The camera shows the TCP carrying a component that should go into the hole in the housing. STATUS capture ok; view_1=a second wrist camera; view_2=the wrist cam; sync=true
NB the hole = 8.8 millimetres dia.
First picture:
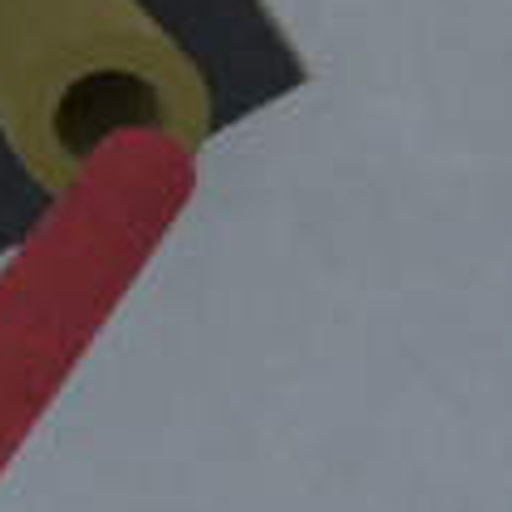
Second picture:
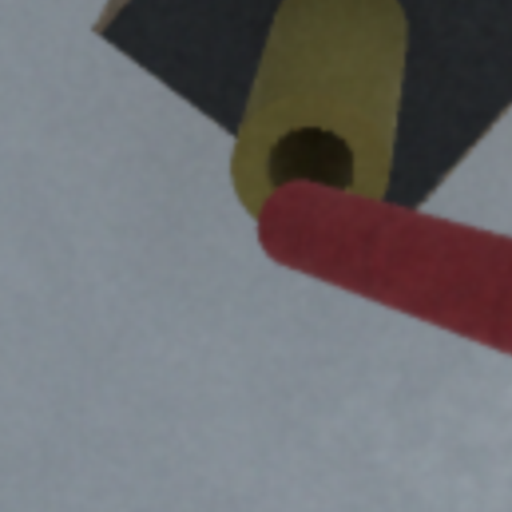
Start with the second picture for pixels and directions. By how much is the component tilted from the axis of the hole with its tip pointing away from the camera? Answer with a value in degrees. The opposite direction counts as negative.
25.7
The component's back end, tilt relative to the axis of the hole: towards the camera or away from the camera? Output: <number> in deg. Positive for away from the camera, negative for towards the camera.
-25.7
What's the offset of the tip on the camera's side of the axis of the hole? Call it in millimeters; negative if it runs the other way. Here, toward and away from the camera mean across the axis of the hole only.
0.3
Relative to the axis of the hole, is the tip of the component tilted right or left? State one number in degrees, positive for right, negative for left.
-21.1
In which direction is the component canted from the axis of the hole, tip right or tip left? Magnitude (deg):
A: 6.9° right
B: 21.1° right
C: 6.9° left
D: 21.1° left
D
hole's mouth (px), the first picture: [109, 119]
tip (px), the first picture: [144, 171]
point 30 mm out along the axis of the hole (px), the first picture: [208, 252]
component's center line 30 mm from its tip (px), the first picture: [1, 366]
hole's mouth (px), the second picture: [310, 167]
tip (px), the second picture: [297, 223]
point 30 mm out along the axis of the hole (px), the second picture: [274, 328]
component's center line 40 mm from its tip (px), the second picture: [474, 282]
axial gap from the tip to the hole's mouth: 12.1 mm
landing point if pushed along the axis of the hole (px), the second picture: [310, 165]
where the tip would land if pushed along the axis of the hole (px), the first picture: [108, 122]
